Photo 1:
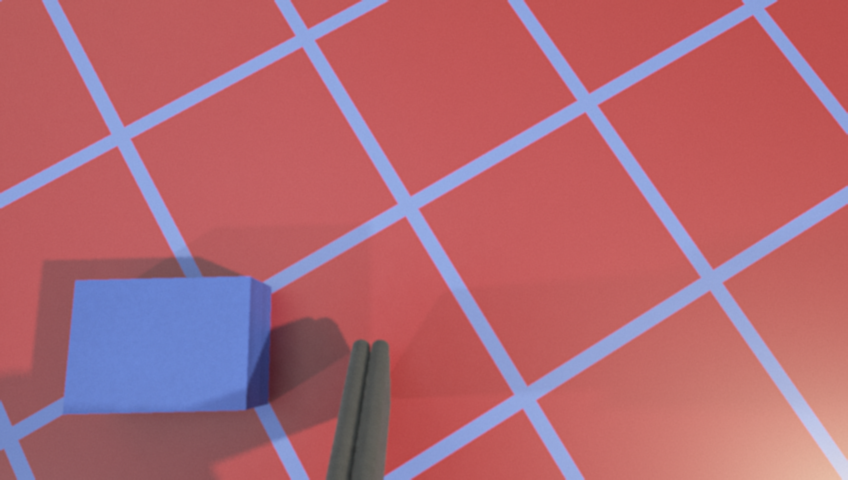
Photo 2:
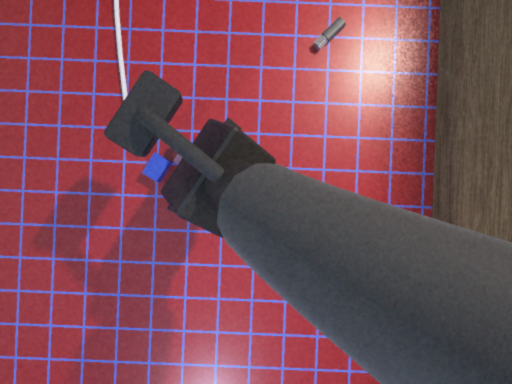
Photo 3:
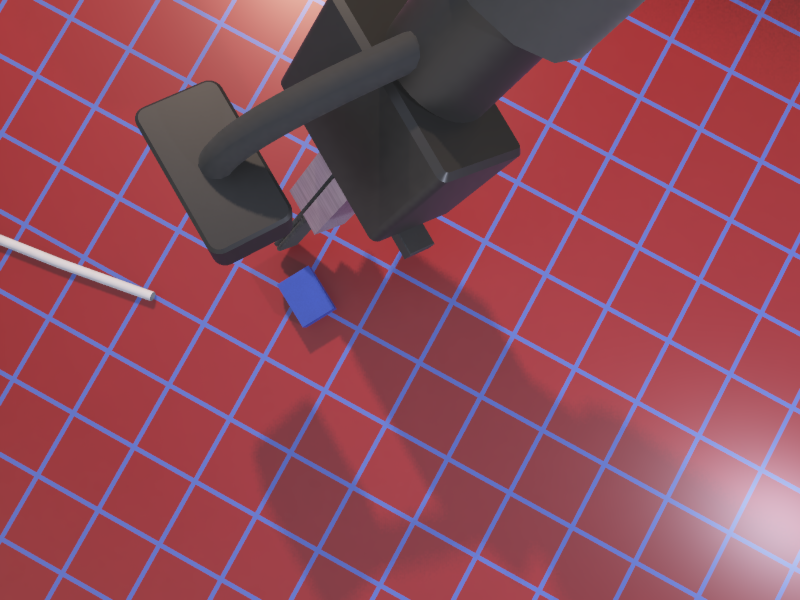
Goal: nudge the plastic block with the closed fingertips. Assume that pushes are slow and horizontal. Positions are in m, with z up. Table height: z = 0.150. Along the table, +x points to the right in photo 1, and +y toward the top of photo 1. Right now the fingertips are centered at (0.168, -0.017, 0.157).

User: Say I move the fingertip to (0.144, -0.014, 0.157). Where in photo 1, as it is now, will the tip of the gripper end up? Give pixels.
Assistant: (244, 354)

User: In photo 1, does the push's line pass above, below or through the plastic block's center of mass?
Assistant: Through it

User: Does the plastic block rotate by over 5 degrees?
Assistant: No
